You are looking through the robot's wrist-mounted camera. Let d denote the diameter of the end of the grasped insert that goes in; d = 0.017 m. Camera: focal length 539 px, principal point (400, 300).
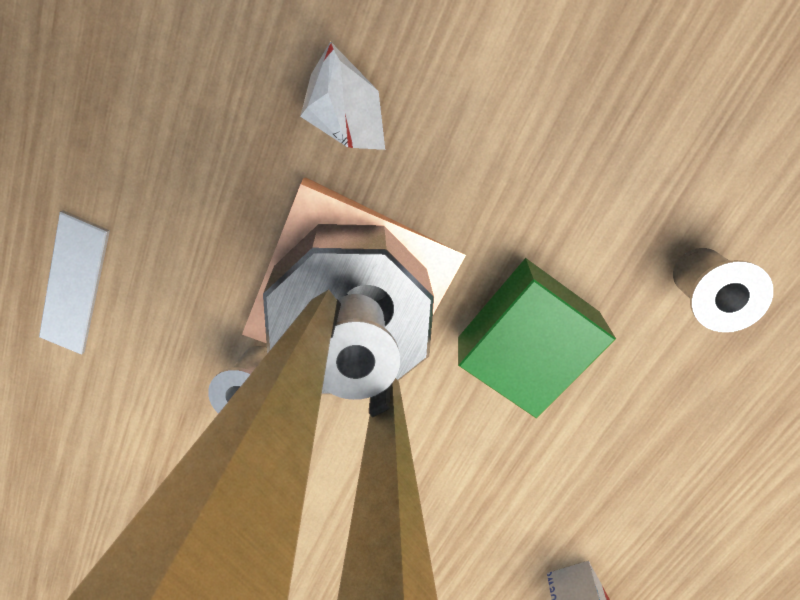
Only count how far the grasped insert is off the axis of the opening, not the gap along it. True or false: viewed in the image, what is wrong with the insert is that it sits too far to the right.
False
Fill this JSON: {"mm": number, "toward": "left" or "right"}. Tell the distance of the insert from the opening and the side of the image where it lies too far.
{"mm": 3.6, "toward": "left"}
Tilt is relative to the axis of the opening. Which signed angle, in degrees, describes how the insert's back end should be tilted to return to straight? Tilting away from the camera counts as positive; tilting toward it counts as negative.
+3°
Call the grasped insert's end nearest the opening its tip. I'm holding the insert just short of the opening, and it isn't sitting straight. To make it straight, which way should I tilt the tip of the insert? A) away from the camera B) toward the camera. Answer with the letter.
B
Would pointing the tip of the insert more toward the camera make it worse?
No
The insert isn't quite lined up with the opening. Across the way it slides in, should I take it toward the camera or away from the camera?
away
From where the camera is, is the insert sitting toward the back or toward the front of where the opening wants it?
front
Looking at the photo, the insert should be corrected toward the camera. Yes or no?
No
